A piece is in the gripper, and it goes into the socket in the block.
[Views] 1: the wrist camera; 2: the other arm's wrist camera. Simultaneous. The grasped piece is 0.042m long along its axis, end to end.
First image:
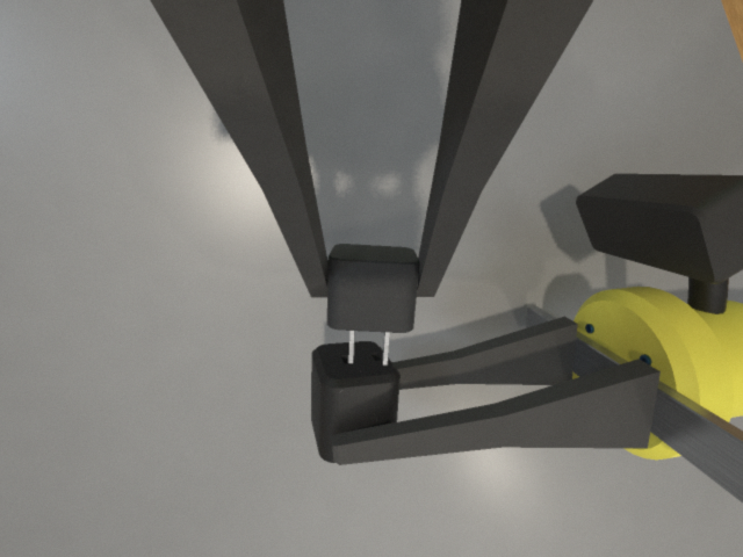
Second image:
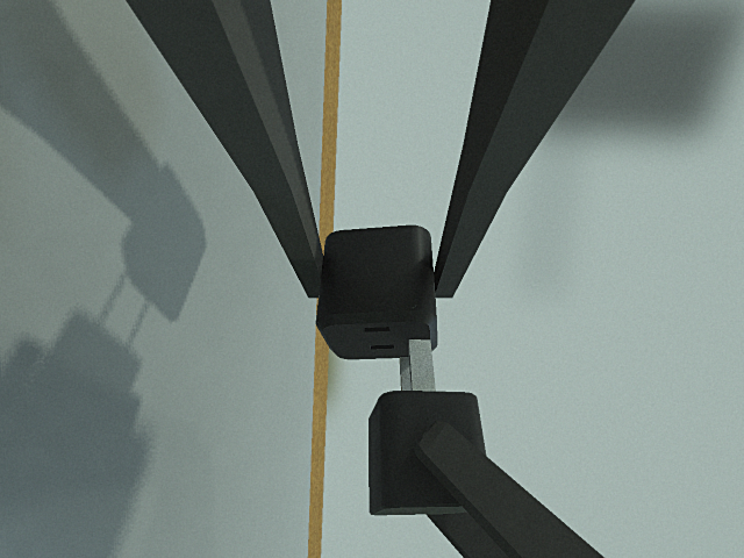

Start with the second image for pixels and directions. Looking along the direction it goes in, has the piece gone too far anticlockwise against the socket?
No

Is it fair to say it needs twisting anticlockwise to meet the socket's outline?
Yes

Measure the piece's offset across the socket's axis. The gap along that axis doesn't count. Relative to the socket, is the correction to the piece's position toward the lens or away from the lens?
Away from the lens

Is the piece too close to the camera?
Yes.

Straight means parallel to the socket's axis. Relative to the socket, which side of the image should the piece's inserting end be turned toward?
Right

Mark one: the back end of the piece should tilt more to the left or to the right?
left

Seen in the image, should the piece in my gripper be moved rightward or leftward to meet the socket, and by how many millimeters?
Leftward, 10 mm

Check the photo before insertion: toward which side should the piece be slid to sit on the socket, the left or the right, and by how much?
The left, 10 mm

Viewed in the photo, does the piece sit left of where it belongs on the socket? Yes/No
No
